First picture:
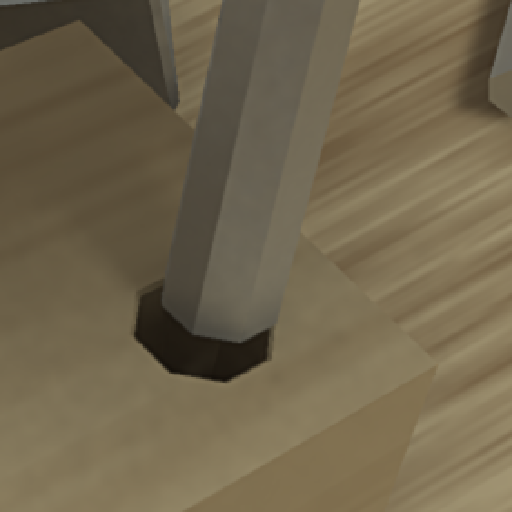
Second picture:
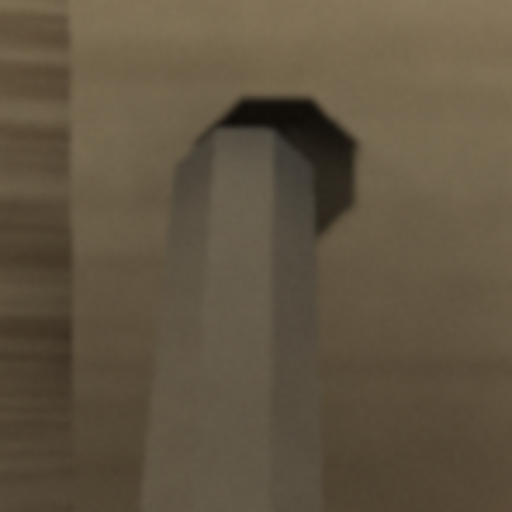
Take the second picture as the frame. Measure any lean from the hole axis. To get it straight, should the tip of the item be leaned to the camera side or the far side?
Lean it 2.1° to the far side.
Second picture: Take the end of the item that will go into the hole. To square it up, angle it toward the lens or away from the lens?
Away from the lens
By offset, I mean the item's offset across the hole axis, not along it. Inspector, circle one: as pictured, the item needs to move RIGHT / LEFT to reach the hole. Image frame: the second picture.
Right
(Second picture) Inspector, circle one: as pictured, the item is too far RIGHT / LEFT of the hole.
Left
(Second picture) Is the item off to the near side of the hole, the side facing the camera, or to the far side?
far
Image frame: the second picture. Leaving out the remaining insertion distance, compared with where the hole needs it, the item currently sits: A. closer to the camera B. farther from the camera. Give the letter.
B
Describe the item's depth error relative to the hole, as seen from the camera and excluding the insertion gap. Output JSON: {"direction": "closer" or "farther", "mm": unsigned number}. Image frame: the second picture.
{"direction": "farther", "mm": 0.8}
